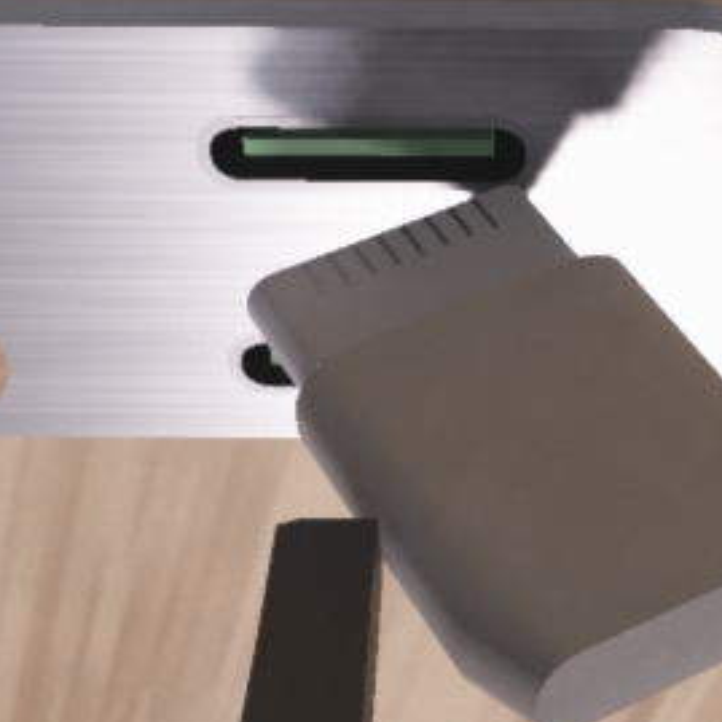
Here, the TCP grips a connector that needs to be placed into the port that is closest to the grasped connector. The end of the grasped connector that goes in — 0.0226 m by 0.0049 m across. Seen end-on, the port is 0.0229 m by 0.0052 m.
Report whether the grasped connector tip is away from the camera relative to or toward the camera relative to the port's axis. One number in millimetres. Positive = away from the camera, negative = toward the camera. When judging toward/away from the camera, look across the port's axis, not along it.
4
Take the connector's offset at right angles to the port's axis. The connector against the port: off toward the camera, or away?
away
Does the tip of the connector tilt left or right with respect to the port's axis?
Left
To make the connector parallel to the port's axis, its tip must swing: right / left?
Right
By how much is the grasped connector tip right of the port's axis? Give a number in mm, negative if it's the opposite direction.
2
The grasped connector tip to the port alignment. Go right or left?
Left
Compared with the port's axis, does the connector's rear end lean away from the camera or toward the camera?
Toward
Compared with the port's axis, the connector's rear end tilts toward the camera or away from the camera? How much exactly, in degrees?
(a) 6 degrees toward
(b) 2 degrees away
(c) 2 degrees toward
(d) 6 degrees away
a
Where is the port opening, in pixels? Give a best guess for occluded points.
[368, 154]
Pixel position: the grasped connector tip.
[388, 252]
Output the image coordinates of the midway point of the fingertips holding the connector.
[603, 542]
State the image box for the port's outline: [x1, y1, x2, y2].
[206, 125, 525, 182]
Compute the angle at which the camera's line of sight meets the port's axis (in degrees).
42 degrees
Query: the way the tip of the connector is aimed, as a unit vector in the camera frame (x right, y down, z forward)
[-0.50, -0.64, 0.58]
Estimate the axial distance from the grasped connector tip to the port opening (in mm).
6 mm
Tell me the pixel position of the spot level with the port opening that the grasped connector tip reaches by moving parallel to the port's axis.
[391, 199]
